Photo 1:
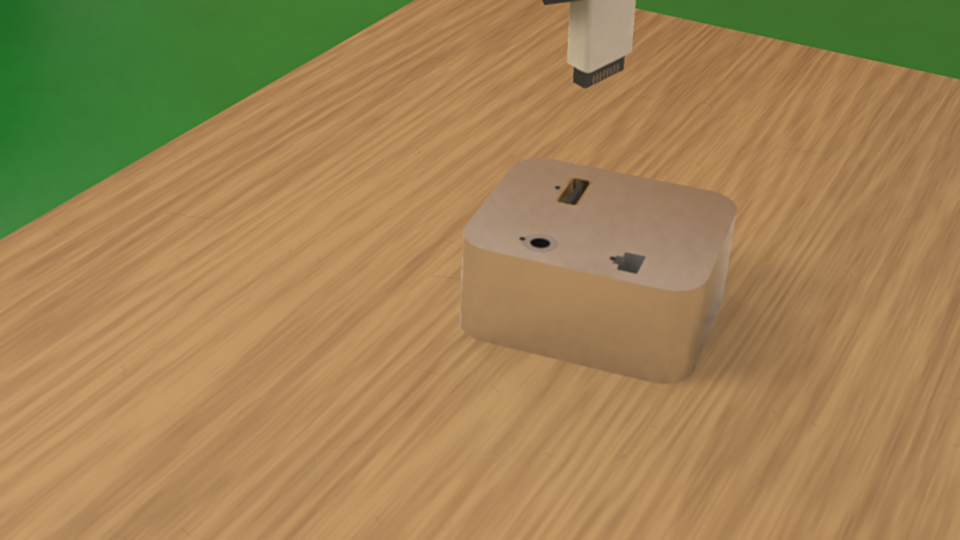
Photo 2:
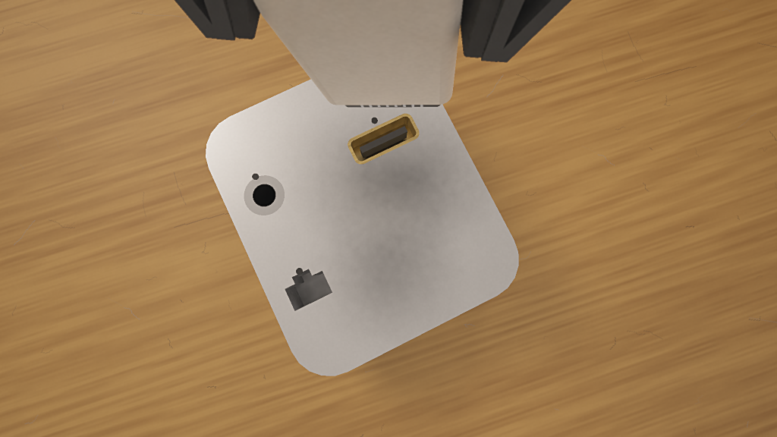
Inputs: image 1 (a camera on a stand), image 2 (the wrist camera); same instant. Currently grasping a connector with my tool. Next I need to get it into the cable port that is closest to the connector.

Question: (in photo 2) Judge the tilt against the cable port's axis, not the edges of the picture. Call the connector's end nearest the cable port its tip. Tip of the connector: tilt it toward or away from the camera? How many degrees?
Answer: Toward, 4°
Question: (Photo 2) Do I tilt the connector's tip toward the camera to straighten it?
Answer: Yes.
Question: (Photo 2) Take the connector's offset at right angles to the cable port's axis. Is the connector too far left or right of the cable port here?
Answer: right
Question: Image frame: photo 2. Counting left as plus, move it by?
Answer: 2.1 mm
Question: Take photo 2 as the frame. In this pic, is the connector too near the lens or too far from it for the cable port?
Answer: Too near
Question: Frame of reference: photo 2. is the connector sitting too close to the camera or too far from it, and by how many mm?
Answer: too close to the camera, 4.6 mm
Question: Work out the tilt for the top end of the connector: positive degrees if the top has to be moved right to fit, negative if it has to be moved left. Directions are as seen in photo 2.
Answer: +7°
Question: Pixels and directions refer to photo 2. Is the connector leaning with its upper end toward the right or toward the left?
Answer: Its upper end is leaning toward the left.
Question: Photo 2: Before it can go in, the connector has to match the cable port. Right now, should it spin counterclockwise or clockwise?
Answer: counterclockwise
